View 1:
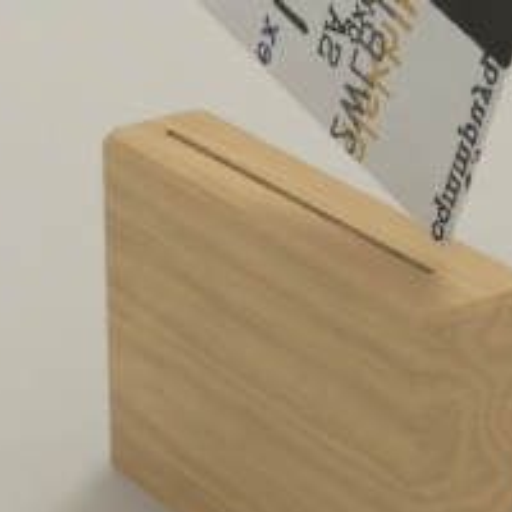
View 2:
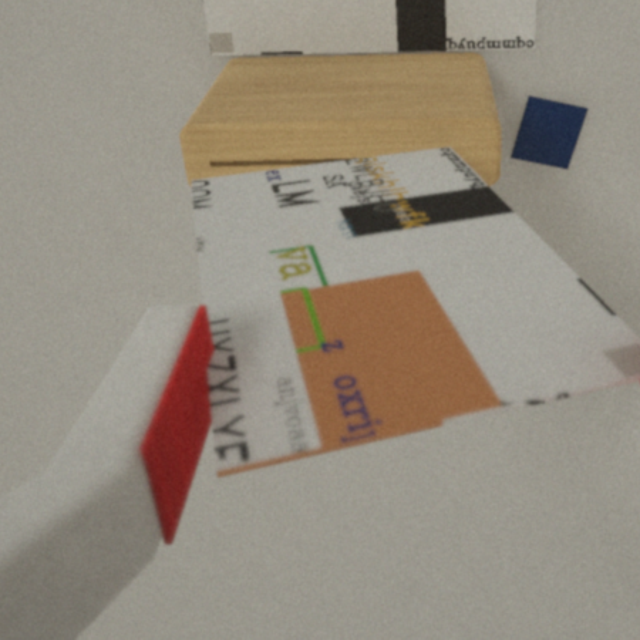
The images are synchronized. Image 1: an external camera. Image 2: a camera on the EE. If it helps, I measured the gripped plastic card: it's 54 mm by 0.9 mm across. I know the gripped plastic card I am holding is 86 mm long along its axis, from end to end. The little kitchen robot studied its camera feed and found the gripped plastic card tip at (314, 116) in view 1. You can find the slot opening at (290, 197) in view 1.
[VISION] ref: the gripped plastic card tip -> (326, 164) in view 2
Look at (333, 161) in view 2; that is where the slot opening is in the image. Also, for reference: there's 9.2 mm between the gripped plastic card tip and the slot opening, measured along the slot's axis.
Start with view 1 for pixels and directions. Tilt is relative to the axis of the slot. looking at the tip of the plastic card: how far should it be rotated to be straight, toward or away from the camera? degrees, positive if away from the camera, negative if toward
-11.2°
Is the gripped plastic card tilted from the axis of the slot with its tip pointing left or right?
Left
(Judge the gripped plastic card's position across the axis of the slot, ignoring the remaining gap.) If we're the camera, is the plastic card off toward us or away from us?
away from us
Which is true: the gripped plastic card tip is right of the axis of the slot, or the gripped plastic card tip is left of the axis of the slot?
Right
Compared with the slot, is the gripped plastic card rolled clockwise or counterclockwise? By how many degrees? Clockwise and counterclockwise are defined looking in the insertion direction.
Clockwise, 0.3°
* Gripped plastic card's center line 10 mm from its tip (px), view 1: (335, 44)
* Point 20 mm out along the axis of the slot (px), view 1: (293, 35)
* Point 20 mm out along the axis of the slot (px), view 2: (324, 203)
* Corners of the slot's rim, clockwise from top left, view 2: (214, 161), (452, 155), (452, 161), (215, 166)
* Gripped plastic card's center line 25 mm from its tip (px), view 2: (351, 211)
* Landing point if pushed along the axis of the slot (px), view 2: (330, 146)
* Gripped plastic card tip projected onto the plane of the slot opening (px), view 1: (312, 189)
